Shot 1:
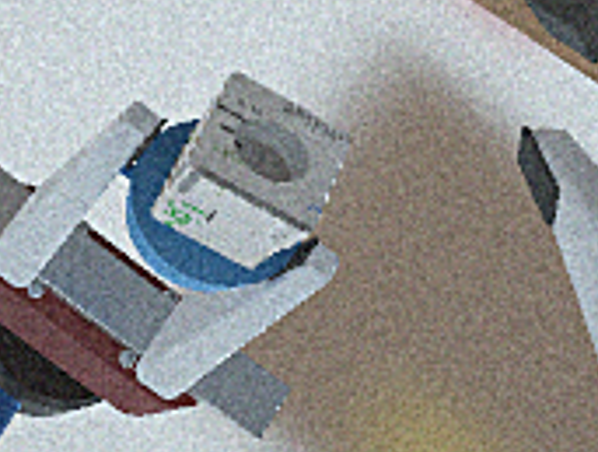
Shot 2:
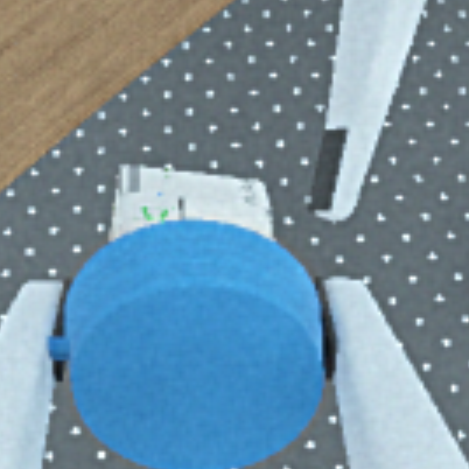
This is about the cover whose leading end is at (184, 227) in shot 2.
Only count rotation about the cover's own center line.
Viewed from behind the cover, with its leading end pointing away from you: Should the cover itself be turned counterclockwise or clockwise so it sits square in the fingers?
counterclockwise
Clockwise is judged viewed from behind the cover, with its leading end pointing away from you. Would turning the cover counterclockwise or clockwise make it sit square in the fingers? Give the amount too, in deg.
9 degrees counterclockwise
